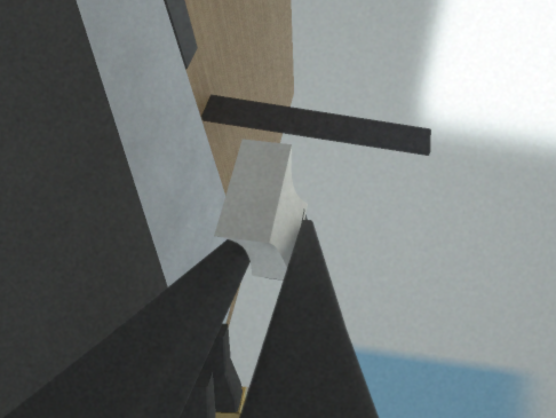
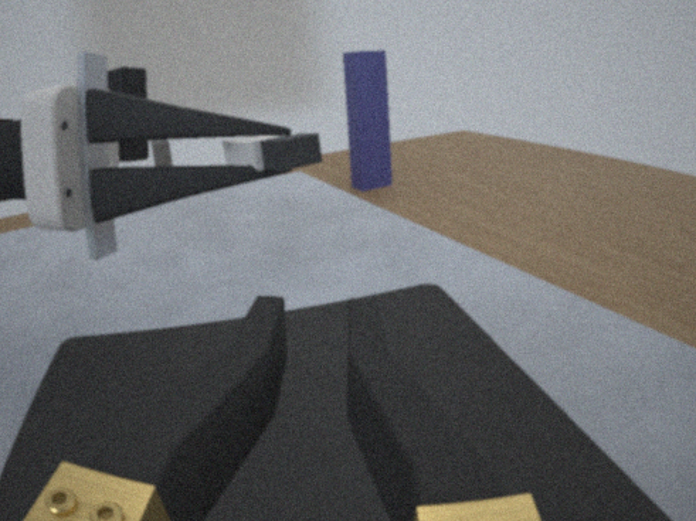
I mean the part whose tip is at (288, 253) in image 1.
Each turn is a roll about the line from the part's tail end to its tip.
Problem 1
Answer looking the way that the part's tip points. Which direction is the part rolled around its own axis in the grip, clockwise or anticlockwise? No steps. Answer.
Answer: Clockwise
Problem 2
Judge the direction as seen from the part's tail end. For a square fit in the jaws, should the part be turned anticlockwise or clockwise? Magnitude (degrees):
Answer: 7° anticlockwise
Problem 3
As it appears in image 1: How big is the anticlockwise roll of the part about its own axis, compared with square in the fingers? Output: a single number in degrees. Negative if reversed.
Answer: -7
